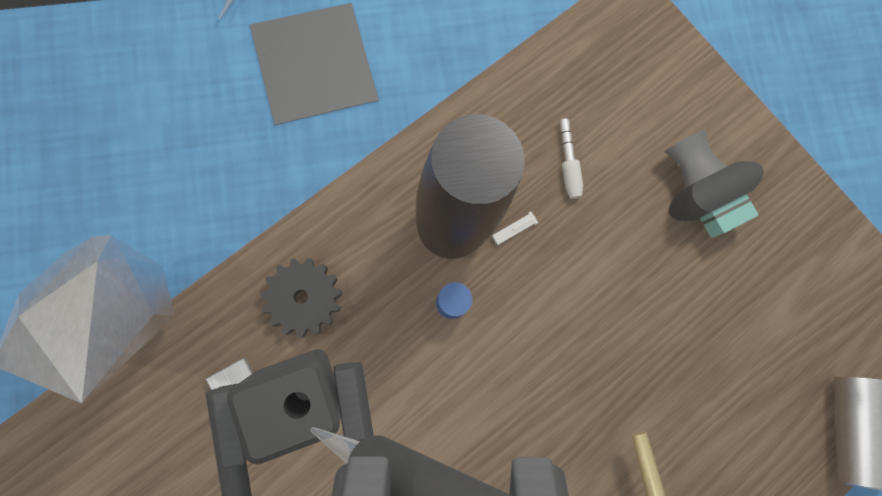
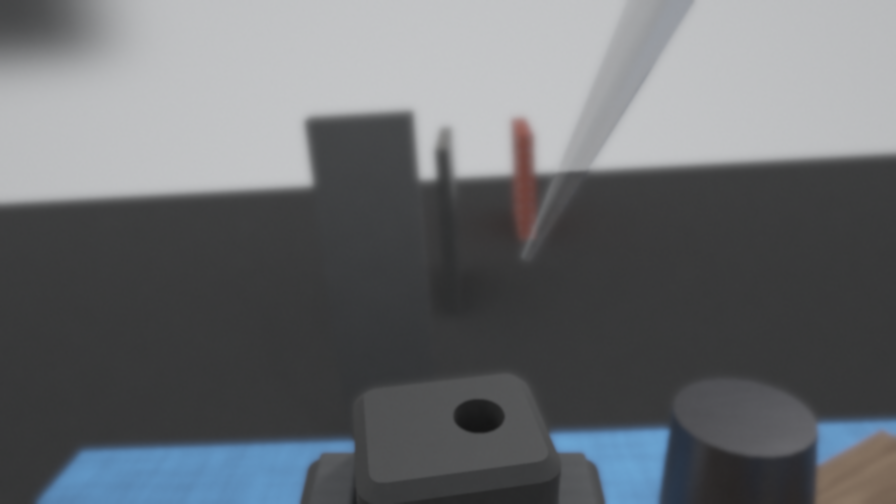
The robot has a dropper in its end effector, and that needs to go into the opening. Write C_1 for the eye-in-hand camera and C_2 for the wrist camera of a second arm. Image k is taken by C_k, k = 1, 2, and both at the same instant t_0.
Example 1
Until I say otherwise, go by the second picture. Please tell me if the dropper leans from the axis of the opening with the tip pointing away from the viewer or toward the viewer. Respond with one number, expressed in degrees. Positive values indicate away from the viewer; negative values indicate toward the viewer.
3
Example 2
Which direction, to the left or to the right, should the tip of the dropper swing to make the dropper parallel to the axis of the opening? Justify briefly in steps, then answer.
Tip at (525, 258)
30 mm back along its center line: (639, 37)
If it were straight, that would be at (534, 14)
The difference has a component of 105.1 px to the right
At about 9.34 px/mm, that's 105.1 / 9.34 = 11.3 mm
Its tail end leans asin(11.3 / 30) = 22° that way, so its tip points to the left
So: Right
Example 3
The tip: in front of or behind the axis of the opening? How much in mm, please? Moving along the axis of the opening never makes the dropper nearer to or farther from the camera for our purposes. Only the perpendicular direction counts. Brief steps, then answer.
Tip at (525, 258), opening at (478, 415)
Gap along the axis ≈ 28.2 mm
Pushed straight in, it lands at (519, 428)
Its miss has a component of 11.4 px toward the viewer
Scale that way ≈ 4.53 px/mm
Offset = 11.4 / 4.53 = 2.5 mm
So: In front, 2.5 mm
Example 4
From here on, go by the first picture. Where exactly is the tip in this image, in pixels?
(312, 429)
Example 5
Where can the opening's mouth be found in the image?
(297, 405)
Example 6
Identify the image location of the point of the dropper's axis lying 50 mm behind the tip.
(399, 478)
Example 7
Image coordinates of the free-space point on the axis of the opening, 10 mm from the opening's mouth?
(294, 410)
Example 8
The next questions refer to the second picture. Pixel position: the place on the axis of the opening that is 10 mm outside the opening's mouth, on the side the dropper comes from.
(479, 361)
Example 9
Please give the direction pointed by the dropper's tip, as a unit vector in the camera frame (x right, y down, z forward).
[-0.36, 0.80, 0.48]
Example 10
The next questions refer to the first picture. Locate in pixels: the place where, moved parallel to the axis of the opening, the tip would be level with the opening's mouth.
(318, 411)
